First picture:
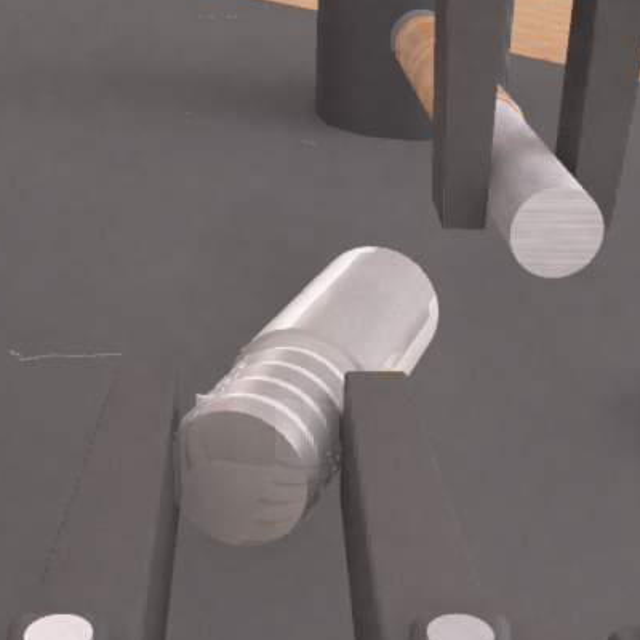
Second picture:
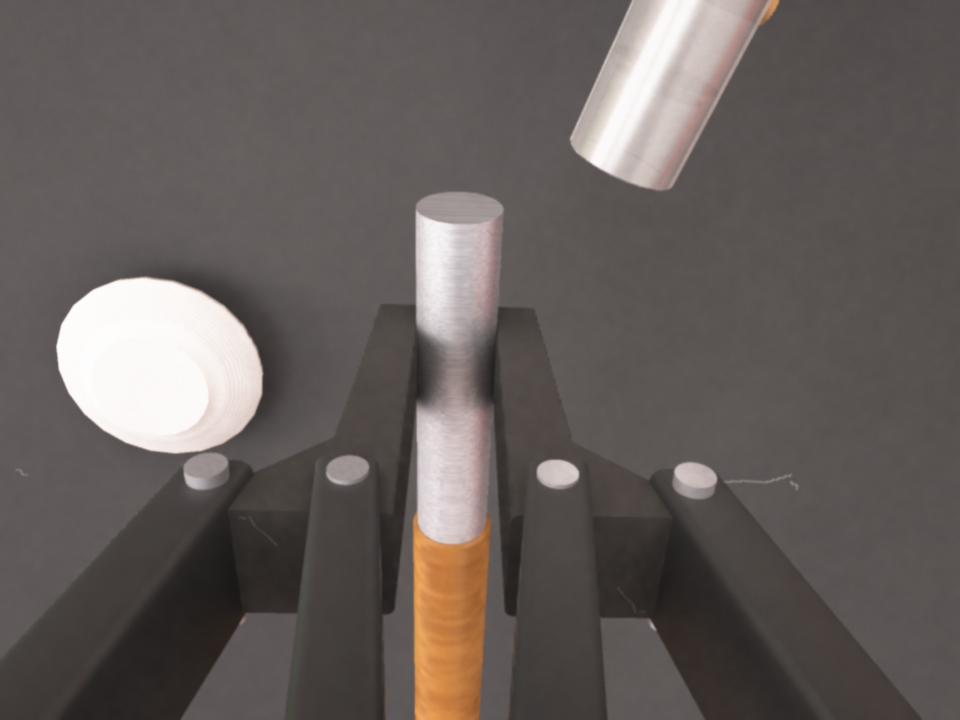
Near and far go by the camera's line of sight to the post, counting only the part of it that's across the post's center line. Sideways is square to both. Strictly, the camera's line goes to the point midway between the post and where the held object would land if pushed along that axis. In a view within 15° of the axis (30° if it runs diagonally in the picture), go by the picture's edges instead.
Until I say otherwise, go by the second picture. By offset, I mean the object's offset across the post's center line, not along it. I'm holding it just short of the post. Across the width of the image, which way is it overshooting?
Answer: To the right.

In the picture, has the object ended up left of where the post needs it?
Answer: No

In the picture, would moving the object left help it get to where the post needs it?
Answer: Yes

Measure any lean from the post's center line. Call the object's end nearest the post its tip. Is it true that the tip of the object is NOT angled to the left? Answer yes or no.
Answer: no

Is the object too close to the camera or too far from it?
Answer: Too far

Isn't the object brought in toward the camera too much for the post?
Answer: No
